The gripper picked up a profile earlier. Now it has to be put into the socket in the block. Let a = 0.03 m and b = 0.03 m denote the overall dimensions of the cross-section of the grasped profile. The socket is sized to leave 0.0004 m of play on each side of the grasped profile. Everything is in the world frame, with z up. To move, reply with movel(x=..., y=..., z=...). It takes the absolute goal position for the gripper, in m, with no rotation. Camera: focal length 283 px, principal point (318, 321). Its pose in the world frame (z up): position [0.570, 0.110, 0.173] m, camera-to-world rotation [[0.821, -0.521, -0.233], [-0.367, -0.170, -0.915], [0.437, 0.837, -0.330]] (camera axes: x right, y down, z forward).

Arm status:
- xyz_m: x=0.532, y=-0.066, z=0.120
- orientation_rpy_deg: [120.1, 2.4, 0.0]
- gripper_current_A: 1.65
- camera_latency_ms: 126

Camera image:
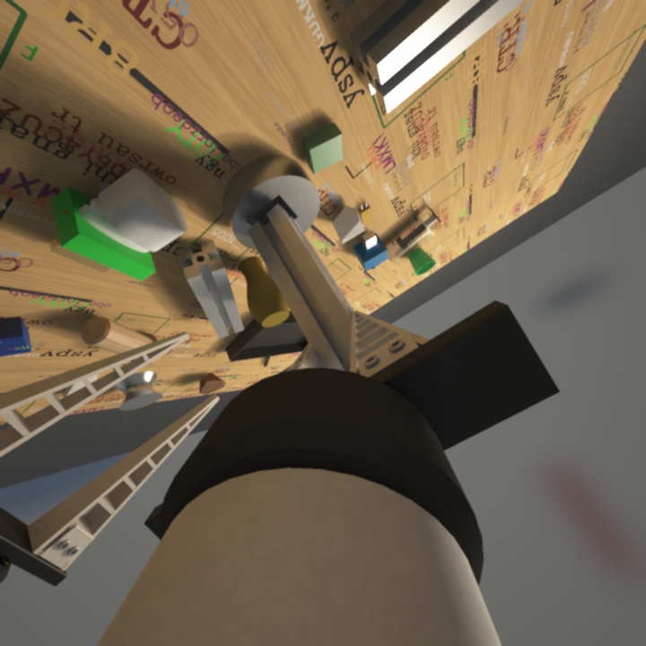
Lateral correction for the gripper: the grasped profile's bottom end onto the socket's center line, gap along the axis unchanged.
movel(x=0.535, y=-0.066, z=0.120)
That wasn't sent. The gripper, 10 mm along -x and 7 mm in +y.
movel(x=0.522, y=-0.059, z=0.120)
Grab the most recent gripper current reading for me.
1.65 A
